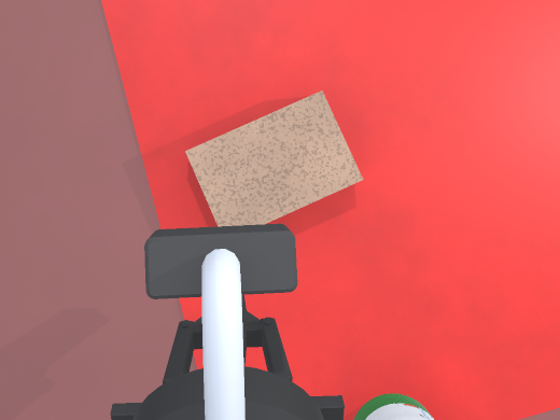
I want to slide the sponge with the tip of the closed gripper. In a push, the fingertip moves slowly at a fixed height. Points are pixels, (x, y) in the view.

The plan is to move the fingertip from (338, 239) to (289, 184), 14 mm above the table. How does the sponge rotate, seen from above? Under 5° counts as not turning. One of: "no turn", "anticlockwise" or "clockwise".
no turn
